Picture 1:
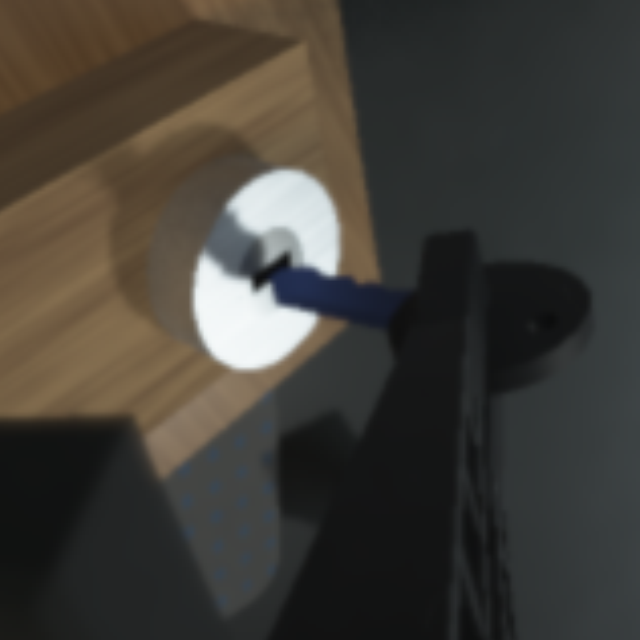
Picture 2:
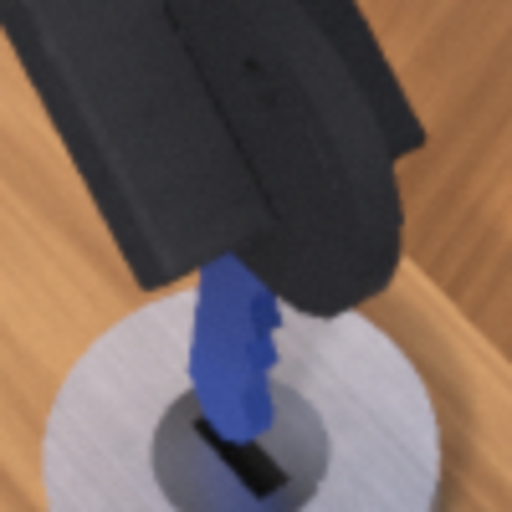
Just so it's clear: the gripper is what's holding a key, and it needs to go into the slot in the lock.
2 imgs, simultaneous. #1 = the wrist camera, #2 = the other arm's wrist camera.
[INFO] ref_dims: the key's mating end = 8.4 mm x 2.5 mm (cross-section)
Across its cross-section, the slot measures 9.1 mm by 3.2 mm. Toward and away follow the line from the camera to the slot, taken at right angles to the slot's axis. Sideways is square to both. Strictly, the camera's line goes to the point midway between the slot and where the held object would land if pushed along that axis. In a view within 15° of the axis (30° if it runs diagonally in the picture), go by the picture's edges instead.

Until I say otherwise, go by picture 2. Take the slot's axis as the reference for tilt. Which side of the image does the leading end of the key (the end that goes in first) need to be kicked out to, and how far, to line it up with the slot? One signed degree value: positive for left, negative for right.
-7°
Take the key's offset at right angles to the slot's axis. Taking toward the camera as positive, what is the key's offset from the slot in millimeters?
-1.4 mm
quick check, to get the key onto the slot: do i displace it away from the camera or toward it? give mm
toward the camera, 1.4 mm
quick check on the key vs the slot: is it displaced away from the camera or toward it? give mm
away from the camera, 1.4 mm
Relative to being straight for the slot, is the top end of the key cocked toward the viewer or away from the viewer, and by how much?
Away from the viewer, 2°
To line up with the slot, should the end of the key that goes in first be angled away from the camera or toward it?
away
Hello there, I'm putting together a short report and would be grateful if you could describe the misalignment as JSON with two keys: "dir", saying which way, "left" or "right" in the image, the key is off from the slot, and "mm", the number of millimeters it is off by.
{"dir": "left", "mm": 0.7}
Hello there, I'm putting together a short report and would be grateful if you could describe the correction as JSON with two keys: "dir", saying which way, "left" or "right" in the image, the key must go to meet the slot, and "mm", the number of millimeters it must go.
{"dir": "right", "mm": 0.7}
